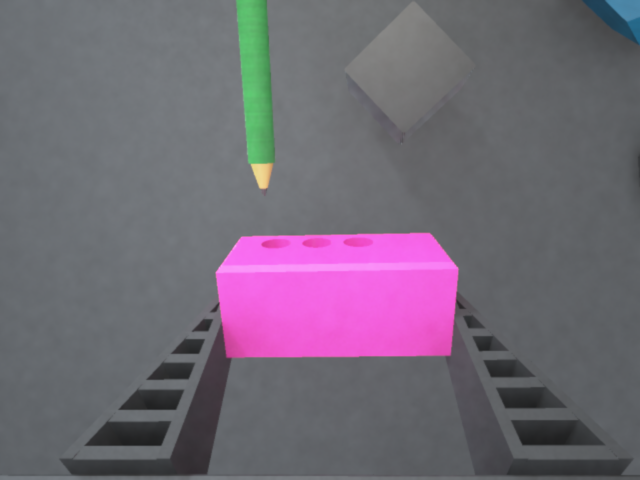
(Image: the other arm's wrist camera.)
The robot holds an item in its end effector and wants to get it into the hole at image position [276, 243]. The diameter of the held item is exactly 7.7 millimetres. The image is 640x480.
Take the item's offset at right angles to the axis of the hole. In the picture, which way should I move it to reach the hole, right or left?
right
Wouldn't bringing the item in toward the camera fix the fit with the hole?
Yes
